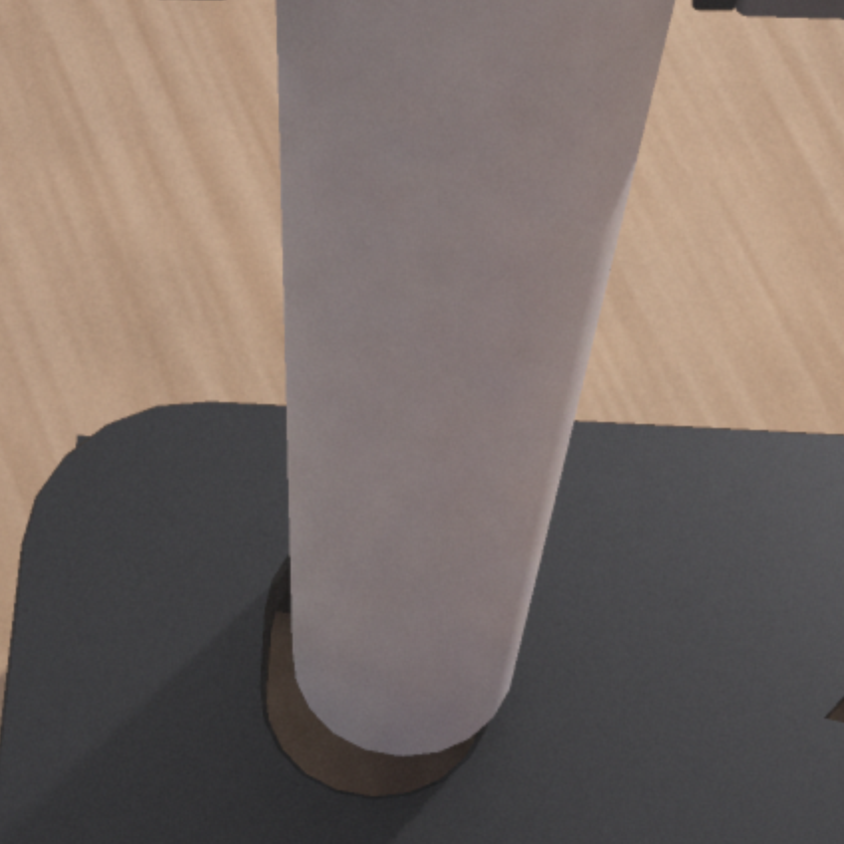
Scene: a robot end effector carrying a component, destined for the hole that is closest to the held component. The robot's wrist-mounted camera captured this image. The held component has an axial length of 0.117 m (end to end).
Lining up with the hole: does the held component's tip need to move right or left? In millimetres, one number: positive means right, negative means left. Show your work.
Bottom at [404, 620], hole at [378, 653]
Gap along the axis ≈ 3.7 mm
Pushed straight in, it lands at [403, 636]
Its miss has a component of 23.4 px right
Scale that way ≈ 10.19 px/mm
Offset = 23.4 / 10.19 = 2.3 mm
So: -2.3

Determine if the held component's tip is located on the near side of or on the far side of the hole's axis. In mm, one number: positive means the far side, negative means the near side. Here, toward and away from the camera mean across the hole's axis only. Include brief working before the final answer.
Bottom at [404, 620], hole at [378, 653]
Gap along the axis ≈ 3.7 mm
Pushed straight in, it lands at [403, 636]
Its miss has a component of 19.7 px to the far side
Scale that way ≈ 9.32 px/mm
Offset = 19.7 / 9.32 = 2.1 mm
So: 2.1

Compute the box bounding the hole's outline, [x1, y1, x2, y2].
[266, 522, 487, 792]

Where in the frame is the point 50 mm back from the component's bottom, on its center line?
[433, 339]

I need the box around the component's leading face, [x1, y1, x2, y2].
[306, 501, 501, 746]

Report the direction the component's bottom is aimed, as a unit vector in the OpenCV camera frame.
[-0.10, 0.39, 0.92]

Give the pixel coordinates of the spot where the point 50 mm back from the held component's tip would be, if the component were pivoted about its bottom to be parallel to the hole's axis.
[433, 341]

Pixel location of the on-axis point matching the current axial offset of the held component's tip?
[379, 638]
